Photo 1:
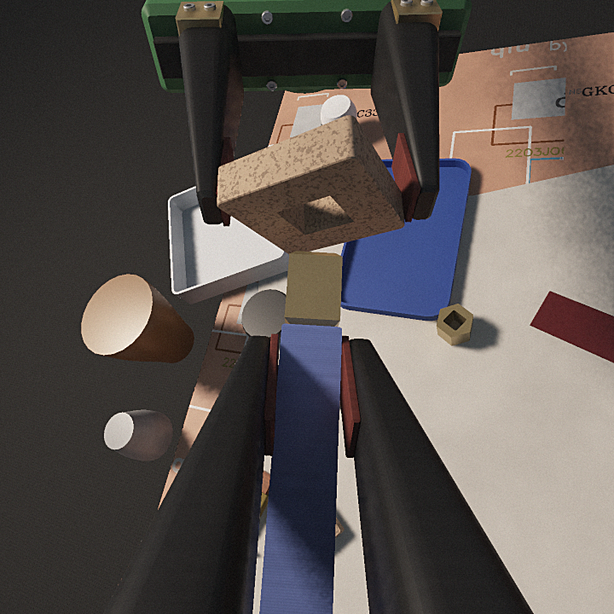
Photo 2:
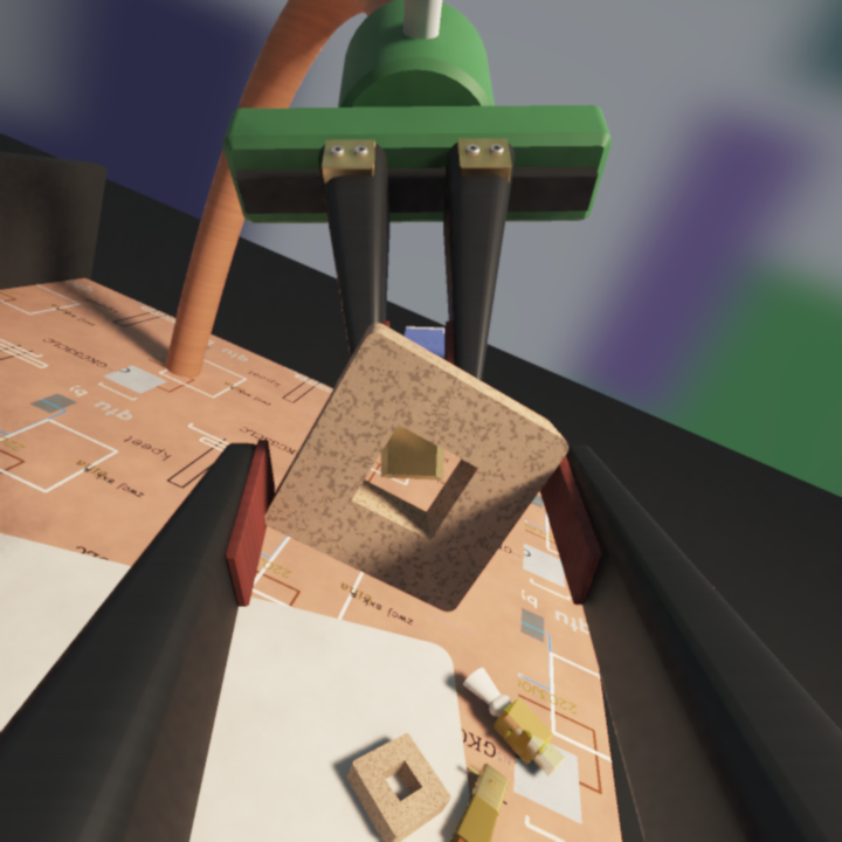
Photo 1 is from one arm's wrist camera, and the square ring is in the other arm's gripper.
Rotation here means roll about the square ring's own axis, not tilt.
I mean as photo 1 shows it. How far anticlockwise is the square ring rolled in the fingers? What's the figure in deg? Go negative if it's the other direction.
29

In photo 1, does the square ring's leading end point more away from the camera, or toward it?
Toward
